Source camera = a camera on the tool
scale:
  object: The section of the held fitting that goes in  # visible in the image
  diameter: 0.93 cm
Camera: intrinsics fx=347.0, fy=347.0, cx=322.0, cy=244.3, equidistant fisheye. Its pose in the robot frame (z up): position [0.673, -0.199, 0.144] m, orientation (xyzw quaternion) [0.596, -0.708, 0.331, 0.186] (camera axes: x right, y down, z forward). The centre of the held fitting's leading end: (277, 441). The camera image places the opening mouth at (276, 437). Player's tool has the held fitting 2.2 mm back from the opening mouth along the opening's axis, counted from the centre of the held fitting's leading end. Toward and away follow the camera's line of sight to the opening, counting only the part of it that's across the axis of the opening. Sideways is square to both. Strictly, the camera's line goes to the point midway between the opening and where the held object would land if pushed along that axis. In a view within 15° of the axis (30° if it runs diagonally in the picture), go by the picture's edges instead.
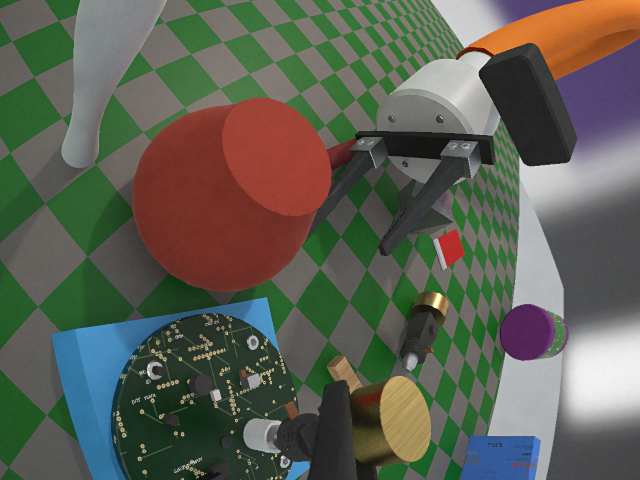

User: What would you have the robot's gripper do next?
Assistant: Swing the held fitting's back end 9.3° down in the image and 10.1° away from the camera, pivoting on its tip. Move the held fitting 2 mm up in the image and 1 mm away from the camera. Then slide it straight in.
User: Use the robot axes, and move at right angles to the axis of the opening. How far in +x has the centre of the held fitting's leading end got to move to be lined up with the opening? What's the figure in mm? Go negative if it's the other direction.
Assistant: +1
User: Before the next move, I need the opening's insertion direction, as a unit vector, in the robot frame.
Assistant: [0.00, 0.22, -0.98]
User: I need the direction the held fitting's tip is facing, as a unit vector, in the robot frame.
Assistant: [-0.23, 0.15, -0.96]
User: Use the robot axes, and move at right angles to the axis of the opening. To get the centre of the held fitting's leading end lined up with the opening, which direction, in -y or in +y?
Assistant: -y
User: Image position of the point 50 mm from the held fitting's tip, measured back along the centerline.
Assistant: (380, 424)
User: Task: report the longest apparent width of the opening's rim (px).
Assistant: 25 px
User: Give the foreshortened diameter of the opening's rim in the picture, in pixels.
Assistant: 18 px
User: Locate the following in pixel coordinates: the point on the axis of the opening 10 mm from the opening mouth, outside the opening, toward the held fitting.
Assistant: (295, 439)
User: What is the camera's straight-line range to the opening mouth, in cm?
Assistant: 14.6 cm
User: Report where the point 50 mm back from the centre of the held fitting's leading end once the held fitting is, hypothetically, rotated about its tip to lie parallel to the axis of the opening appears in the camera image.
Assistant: (395, 450)
